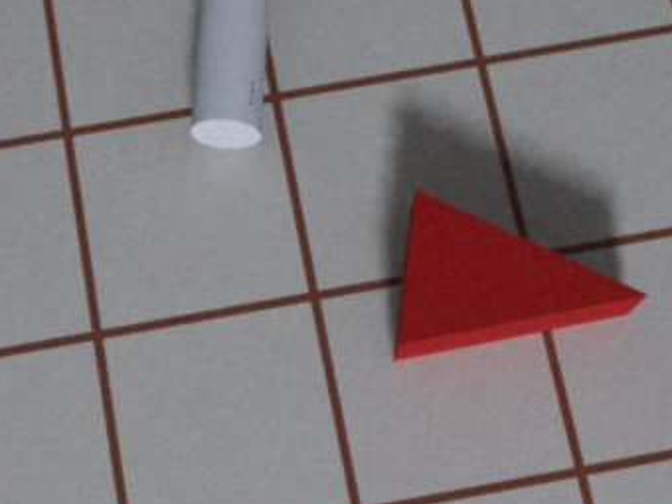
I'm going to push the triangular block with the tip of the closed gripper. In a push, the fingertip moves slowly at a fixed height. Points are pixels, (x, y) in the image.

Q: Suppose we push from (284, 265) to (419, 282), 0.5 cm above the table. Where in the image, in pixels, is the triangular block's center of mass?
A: (481, 286)

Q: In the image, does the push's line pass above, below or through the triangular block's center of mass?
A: Through it

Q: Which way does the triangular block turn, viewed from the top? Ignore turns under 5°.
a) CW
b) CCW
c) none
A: c
